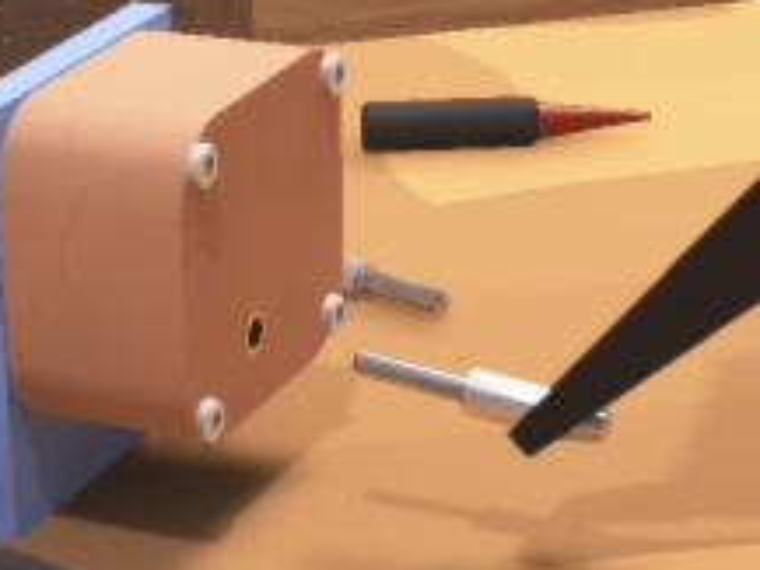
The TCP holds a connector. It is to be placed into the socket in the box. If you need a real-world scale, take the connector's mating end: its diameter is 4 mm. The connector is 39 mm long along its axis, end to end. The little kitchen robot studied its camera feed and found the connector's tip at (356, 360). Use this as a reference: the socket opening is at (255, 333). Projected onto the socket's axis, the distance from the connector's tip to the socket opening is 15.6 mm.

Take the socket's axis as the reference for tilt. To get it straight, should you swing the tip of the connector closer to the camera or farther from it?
farther
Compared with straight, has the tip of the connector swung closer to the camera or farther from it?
closer
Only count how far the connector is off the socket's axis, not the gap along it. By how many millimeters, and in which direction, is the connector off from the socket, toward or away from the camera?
3 mm away from the camera
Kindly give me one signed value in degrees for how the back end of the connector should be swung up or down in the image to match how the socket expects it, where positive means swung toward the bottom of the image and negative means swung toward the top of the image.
-6.0°
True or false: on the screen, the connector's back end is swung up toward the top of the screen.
False
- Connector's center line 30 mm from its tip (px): (548, 412)
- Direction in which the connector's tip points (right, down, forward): [-0.88, -0.28, 0.37]
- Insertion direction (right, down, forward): [-0.88, -0.19, 0.45]
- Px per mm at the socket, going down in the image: 6.7
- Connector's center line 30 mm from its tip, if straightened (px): (549, 390)
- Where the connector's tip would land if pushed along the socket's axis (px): (260, 345)
